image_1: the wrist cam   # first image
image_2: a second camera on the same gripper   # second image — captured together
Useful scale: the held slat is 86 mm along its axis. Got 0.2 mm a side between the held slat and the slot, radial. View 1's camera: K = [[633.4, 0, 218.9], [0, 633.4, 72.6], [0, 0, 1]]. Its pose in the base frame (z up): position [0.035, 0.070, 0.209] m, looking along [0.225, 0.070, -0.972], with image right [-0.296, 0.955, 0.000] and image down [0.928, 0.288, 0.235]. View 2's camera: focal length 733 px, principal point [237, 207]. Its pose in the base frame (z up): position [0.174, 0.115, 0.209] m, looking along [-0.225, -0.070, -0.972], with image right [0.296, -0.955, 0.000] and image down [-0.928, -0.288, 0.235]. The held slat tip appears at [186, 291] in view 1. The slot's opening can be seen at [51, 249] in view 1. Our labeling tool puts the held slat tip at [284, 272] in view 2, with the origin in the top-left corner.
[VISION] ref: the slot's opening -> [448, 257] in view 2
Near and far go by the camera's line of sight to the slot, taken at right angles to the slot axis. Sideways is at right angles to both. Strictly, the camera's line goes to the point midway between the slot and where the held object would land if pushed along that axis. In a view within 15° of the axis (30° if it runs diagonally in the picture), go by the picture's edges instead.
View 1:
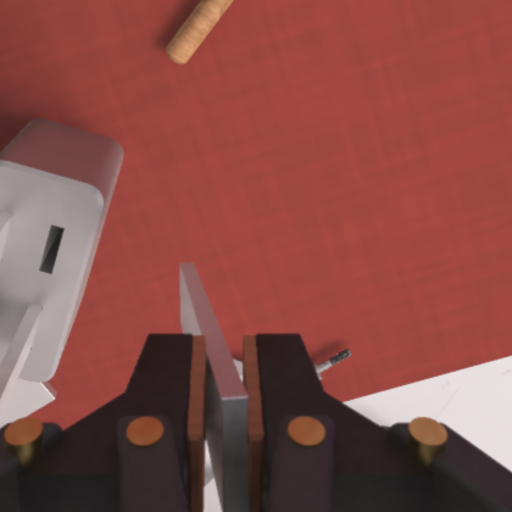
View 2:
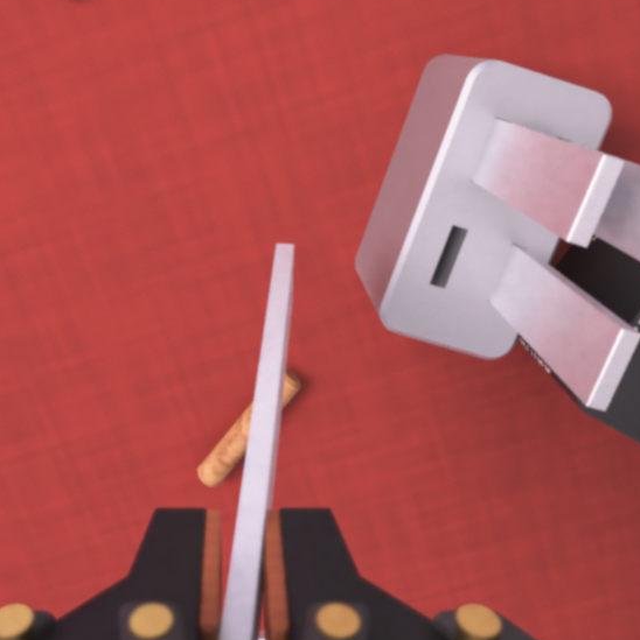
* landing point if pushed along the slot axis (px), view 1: [189, 256]

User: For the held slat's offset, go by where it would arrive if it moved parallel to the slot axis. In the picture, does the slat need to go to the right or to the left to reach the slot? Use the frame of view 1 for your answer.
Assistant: It needs to go to the left.

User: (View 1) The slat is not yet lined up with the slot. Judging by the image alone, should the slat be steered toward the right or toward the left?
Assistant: Toward the left

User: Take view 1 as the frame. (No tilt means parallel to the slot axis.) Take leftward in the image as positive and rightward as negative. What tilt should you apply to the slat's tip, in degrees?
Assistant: -2°

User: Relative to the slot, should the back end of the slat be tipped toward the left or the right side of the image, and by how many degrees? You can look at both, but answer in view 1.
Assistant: Toward the left side, 2 degrees
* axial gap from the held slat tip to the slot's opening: 18.0 mm

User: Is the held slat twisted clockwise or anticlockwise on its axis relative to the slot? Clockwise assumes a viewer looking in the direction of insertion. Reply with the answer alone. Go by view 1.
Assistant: anticlockwise

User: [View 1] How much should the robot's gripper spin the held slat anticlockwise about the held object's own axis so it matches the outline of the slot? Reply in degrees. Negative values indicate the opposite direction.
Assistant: -17
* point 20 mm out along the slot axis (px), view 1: [31, 288]
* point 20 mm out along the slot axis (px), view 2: [474, 285]

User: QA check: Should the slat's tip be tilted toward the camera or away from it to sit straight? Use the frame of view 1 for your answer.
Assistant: The tip should be tilted 20° toward the camera.

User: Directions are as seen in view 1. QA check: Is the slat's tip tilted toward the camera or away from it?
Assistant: The tip is tilted 20° away from the camera.
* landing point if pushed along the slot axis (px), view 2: [280, 248]
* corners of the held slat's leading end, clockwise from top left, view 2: [276, 242], [294, 243], [292, 300], [276, 299]
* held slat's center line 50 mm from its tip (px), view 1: [207, 359]
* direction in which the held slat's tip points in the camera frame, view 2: [0.13, -0.53, 0.84]
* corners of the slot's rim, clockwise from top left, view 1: [51, 224], [64, 228], [51, 274], [38, 270]
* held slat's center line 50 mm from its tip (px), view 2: [262, 462]
